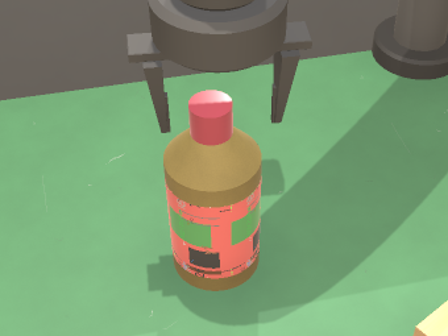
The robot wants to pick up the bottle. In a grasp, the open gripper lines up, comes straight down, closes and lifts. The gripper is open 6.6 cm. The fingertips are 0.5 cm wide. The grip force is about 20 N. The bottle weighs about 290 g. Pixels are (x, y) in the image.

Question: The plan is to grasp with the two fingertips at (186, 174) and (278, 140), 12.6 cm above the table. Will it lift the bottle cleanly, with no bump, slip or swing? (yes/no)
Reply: no
